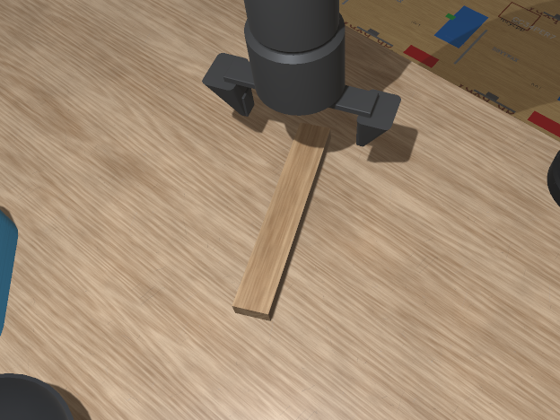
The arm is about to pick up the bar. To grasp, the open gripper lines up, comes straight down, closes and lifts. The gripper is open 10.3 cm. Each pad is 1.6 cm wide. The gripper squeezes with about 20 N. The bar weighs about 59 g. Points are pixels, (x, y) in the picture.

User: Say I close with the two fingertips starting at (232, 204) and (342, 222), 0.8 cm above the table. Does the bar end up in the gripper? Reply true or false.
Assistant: true
